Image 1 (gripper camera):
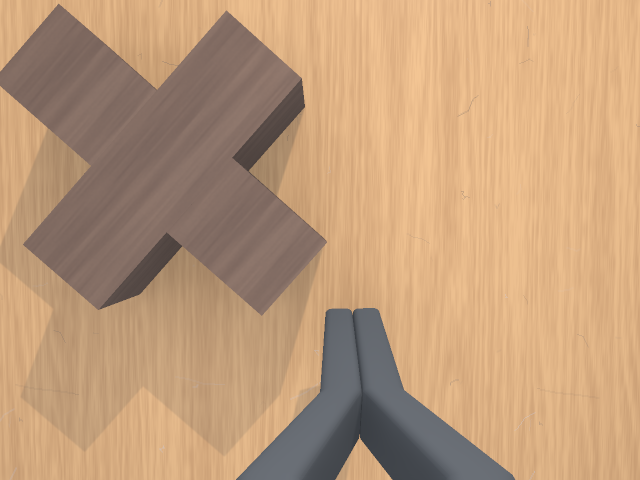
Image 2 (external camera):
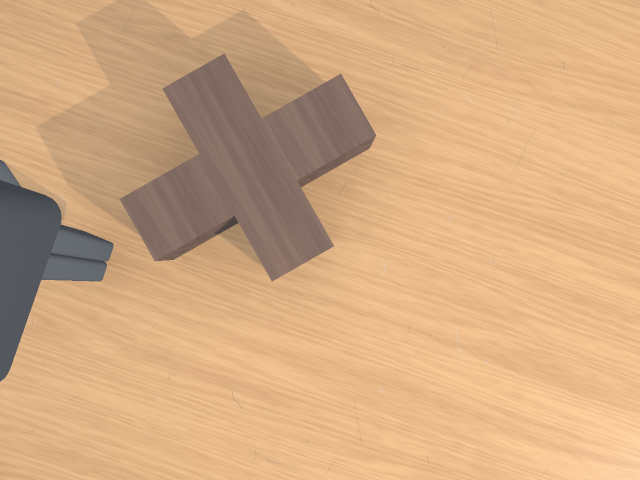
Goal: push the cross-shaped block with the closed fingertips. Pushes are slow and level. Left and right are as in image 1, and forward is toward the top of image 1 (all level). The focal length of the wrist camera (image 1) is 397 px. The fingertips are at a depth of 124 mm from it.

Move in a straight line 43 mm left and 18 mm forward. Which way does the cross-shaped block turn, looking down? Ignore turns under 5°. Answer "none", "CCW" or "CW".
CW
